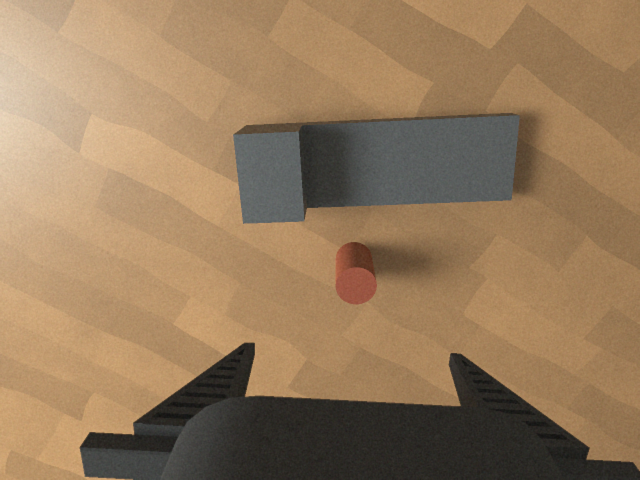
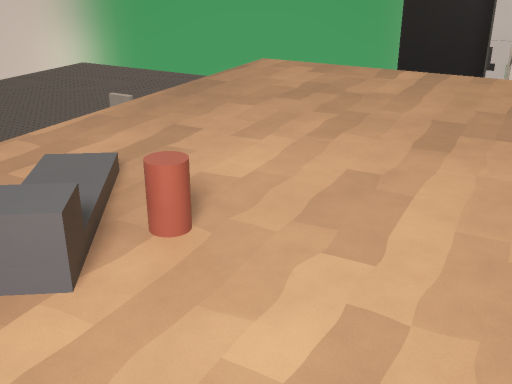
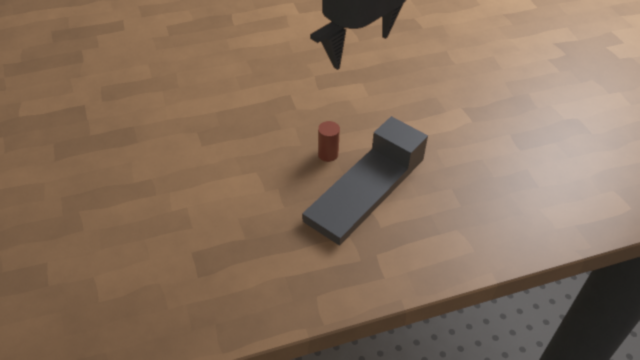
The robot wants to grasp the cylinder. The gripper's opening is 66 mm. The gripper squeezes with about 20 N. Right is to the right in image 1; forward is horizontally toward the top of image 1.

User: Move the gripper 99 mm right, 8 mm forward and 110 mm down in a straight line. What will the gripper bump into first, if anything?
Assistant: Nothing
